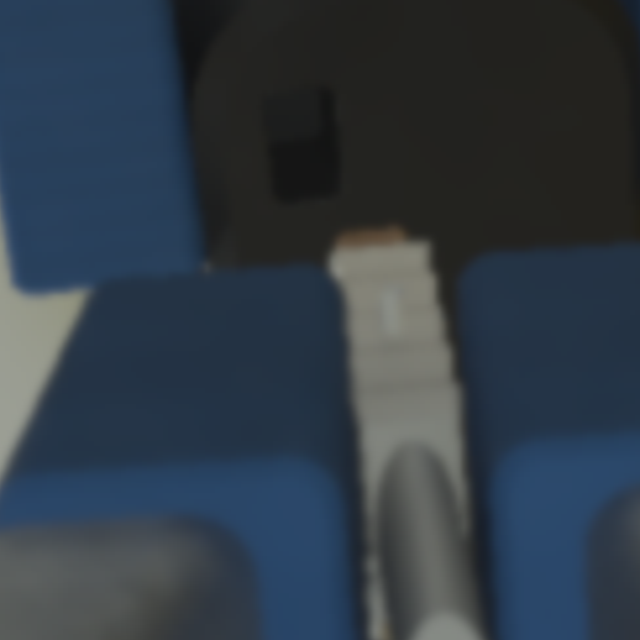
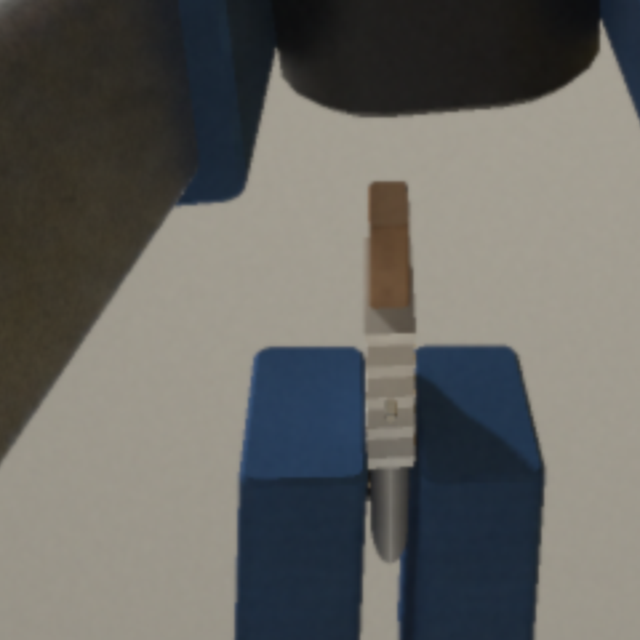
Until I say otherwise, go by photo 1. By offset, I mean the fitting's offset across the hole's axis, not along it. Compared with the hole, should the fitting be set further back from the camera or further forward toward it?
Further forward
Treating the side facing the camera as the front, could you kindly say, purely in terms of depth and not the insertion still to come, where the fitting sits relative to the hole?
Behind it
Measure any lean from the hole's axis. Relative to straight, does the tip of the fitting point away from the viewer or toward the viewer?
away
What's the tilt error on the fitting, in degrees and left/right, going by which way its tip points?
4° right
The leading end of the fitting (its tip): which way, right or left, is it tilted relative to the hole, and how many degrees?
Right, 4°
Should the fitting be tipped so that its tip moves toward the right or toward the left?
Its tip should move toward the left.
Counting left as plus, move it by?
1.2 mm
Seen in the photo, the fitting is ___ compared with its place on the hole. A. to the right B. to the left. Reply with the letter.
A
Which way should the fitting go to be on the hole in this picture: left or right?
left
